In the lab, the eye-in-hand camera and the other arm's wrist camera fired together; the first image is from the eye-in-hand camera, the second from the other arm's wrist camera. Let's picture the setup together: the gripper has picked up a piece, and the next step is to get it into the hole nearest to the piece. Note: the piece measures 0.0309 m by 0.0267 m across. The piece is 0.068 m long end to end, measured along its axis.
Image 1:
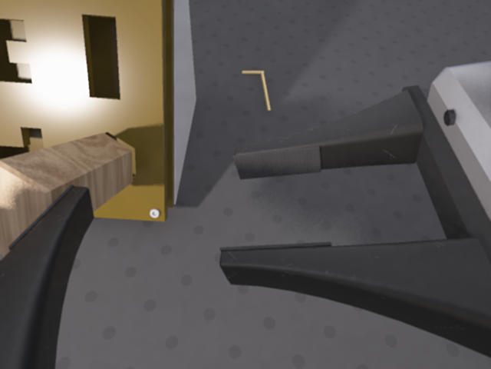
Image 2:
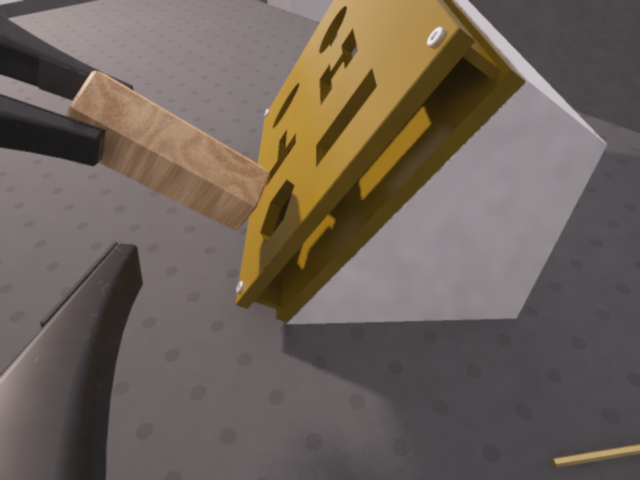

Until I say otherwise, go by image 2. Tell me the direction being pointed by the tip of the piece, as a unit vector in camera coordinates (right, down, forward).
[0.80, 0.43, 0.42]

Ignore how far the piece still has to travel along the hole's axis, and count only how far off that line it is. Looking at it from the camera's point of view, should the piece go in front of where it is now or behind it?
behind

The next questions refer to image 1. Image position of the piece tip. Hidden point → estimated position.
[105, 164]

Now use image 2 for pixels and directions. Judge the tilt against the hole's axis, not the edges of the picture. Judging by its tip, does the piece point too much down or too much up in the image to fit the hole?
down

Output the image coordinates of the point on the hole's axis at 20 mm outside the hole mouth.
[233, 190]

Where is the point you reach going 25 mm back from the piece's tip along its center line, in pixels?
[194, 168]

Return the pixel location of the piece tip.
[251, 199]

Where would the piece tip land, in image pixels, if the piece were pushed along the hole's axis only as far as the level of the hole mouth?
[278, 211]

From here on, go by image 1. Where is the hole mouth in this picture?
[109, 161]

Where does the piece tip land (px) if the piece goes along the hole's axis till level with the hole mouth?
[115, 157]

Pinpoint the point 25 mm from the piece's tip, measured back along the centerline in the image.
[79, 176]

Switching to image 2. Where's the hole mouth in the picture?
[276, 210]

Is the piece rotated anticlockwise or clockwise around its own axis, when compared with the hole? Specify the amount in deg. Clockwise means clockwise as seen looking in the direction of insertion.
0°

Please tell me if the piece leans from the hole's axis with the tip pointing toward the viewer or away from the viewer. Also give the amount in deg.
2° away

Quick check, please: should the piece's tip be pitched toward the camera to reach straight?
Yes
